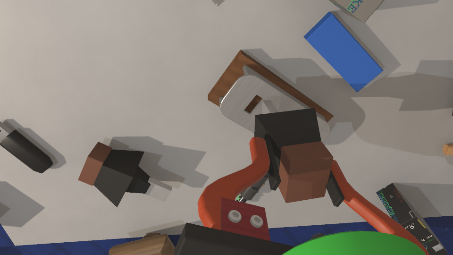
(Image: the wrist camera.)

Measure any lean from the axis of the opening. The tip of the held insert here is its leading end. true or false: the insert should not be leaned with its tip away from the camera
false
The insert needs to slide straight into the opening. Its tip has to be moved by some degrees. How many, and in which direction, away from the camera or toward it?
3 degrees, away from the camera.
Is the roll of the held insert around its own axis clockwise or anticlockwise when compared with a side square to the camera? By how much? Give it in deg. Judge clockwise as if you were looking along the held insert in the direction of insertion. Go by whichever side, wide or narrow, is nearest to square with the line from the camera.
29 degrees clockwise
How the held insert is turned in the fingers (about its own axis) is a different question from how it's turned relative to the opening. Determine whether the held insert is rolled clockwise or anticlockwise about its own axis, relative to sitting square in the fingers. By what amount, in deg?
22 degrees anticlockwise
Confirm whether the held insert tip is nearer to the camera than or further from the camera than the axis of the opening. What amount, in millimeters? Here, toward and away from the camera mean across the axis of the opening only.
2 mm further
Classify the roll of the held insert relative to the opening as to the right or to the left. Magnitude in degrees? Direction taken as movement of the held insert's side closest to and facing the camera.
36 degrees left
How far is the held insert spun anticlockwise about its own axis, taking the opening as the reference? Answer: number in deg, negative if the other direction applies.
36
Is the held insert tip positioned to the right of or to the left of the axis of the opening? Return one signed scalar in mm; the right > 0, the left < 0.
7
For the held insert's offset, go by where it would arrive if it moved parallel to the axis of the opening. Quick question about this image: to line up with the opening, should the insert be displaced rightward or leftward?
It should be displaced leftward.
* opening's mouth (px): (253, 104)
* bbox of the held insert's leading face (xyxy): [261, 99, 270, 118]
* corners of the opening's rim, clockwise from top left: (256, 94), (263, 98), (250, 114), (243, 110)
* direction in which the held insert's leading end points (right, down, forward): [-0.19, -0.54, 0.82]
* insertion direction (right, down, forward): [-0.06, -0.54, 0.84]
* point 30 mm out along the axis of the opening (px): (260, 128)
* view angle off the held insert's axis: 35 degrees
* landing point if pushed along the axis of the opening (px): (264, 104)
